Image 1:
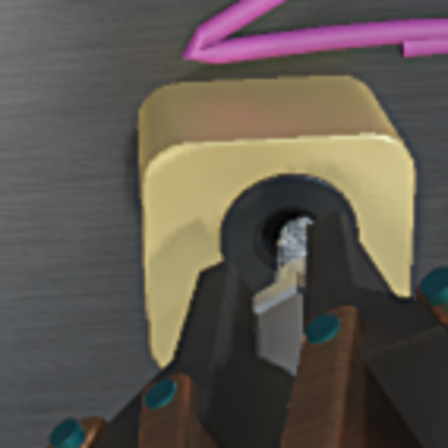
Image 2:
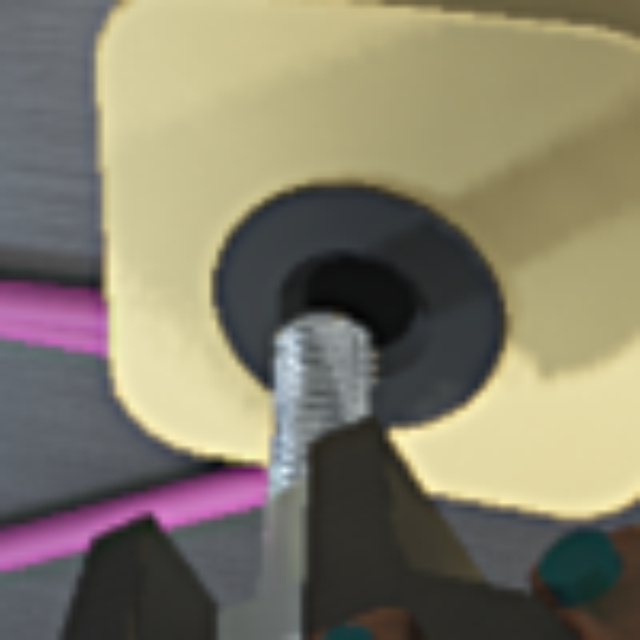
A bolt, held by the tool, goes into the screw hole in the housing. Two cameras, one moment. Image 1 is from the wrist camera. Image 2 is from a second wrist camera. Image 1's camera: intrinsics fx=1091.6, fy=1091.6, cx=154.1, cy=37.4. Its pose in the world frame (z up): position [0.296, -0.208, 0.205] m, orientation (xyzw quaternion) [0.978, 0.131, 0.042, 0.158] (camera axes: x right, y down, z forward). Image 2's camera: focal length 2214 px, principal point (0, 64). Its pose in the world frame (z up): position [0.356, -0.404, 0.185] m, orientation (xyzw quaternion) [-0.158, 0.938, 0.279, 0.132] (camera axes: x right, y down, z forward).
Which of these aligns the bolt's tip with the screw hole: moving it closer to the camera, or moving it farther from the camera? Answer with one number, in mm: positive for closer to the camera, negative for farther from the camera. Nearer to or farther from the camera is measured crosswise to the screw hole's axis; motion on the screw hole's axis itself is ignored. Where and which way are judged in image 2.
1.9
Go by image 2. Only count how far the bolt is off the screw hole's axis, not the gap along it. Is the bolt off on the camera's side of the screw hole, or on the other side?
the other side
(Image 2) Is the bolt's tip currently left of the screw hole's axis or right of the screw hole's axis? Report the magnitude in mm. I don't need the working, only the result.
1.3 mm left
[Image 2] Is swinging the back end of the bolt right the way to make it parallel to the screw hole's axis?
no
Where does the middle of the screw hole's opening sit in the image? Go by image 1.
(289, 239)
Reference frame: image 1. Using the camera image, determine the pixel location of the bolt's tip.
(302, 239)
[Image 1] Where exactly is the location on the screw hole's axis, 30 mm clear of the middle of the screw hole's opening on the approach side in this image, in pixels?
(321, 340)
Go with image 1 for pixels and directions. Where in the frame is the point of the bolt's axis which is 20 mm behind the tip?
(300, 288)
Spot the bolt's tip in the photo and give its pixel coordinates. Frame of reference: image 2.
(324, 347)
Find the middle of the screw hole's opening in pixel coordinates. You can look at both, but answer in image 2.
(354, 315)
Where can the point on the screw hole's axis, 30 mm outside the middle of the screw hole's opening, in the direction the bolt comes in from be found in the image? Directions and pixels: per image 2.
(267, 556)
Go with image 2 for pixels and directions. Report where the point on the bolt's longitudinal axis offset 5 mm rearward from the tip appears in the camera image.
(322, 391)
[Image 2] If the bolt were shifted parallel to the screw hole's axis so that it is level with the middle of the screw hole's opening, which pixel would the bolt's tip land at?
(332, 327)
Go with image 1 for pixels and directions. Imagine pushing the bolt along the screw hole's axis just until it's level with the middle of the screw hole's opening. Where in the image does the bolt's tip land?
(300, 231)
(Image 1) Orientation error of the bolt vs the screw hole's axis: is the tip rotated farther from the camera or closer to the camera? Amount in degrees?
10 degrees farther
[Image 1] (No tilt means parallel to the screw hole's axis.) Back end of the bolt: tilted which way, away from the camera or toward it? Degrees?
Toward the camera, 10°
